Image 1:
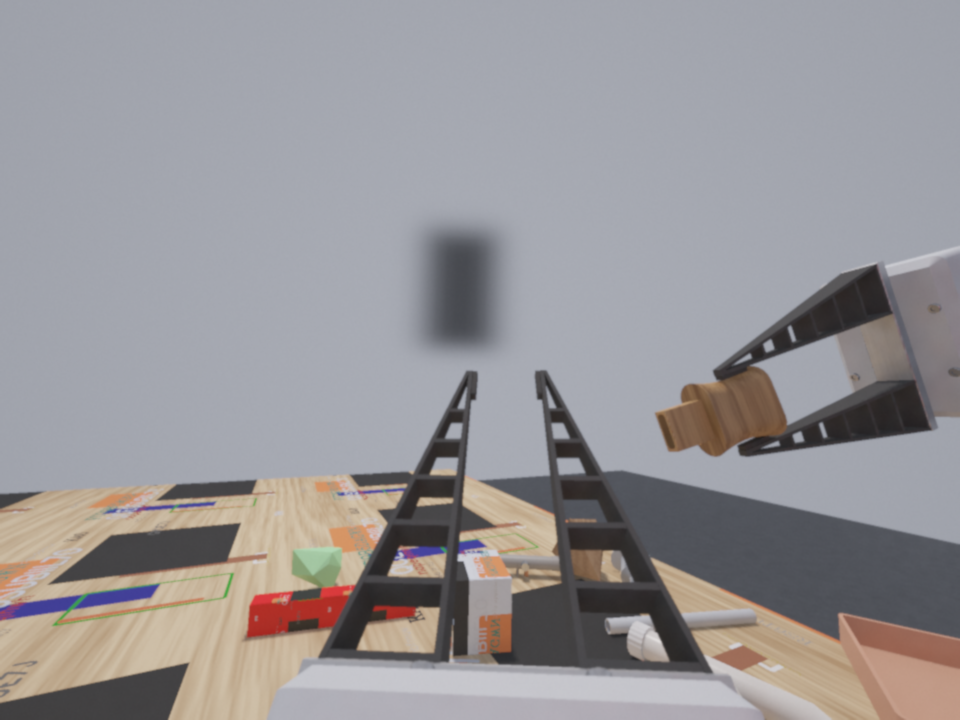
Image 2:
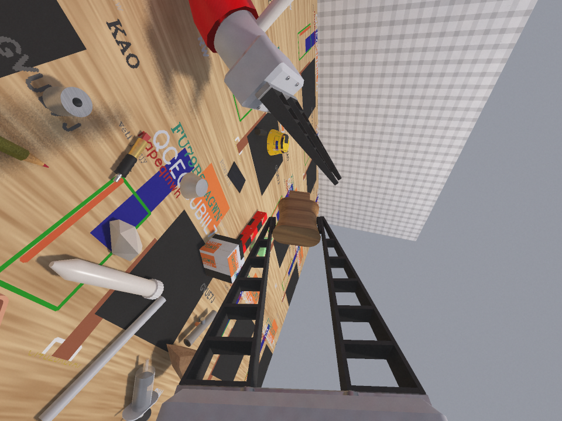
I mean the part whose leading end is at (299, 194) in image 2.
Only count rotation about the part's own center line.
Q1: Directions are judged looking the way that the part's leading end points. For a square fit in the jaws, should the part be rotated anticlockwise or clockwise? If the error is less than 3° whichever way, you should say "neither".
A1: anticlockwise

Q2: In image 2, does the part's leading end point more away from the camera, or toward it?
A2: away

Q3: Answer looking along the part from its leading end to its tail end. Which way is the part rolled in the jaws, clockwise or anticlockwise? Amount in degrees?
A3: anticlockwise, 8°
